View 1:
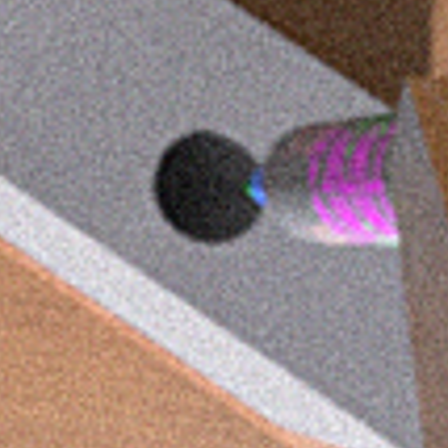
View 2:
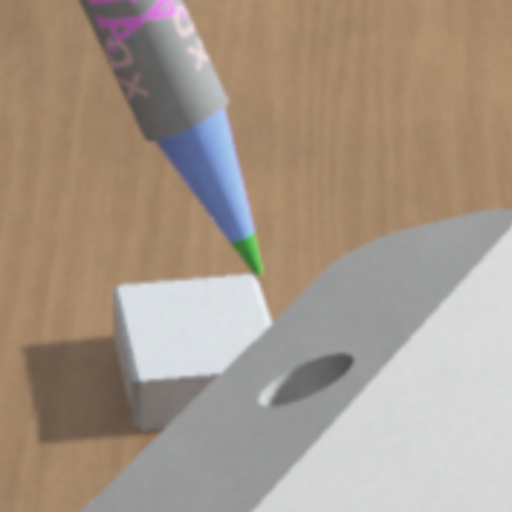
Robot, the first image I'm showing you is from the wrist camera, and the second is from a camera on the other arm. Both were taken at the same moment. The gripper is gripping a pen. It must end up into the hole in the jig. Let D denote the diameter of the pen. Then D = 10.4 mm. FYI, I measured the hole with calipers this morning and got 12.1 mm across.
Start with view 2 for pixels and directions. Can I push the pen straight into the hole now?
Yes. It's lined up and straight, so guide it straight in.
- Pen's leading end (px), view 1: (250, 186)
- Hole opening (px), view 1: (210, 186)
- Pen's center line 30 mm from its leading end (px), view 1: (361, 180)
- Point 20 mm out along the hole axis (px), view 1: (269, 182)
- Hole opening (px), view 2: (306, 379)
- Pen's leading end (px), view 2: (258, 273)
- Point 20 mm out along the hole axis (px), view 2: (235, 228)
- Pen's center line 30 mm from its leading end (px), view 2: (148, 39)
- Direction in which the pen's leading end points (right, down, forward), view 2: [0.41, 0.89, 0.22]
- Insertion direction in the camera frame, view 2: [0.41, 0.88, 0.23]
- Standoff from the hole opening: 13.9 mm
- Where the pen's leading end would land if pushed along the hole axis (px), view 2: (308, 378)
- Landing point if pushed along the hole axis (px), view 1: (211, 188)
